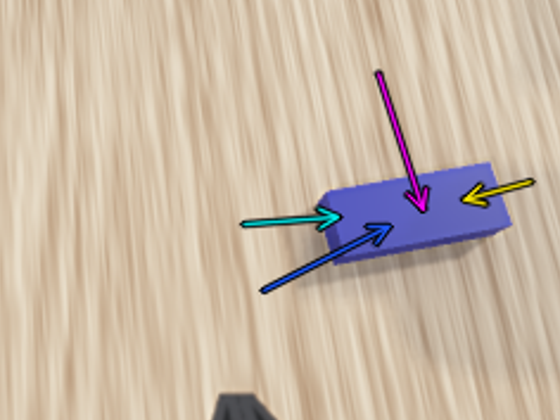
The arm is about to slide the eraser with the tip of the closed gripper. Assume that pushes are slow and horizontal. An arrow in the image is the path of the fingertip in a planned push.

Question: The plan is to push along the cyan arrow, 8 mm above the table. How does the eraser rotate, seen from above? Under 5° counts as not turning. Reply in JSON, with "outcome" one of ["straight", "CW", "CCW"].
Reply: {"outcome": "straight"}
